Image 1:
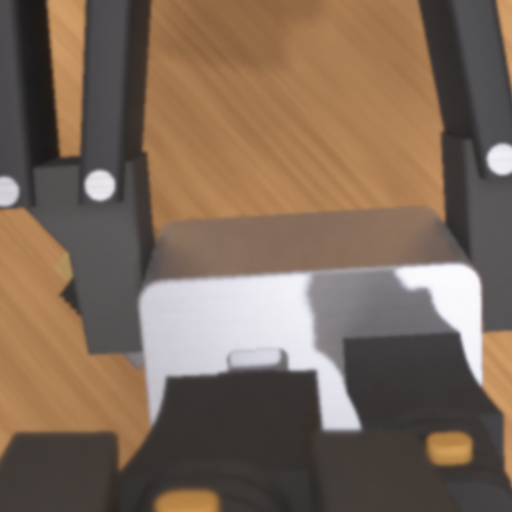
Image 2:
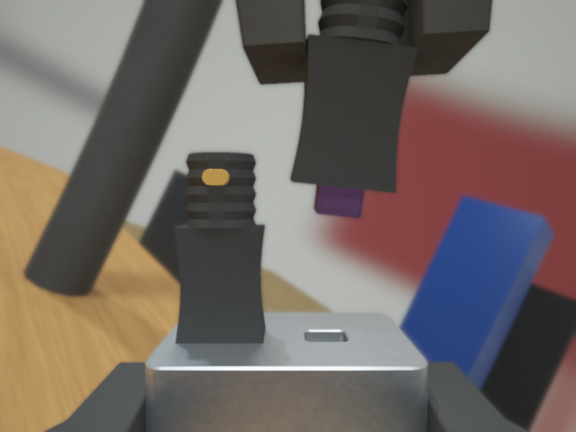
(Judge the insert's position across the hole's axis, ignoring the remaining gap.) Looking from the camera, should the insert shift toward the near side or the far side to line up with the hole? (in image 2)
Far side
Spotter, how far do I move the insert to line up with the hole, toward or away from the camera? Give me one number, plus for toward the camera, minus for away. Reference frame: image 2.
-11 mm
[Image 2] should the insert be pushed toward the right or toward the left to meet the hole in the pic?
toward the left
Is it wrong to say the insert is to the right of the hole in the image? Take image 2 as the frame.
No
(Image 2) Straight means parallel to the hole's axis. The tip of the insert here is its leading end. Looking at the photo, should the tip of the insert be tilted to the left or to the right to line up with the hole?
To the right.
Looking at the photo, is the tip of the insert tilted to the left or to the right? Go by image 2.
To the left.
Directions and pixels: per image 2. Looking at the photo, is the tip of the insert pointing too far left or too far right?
It's pointing too far left.
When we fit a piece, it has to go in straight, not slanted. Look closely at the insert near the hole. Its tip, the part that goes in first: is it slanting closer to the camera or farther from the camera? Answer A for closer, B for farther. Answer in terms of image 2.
B
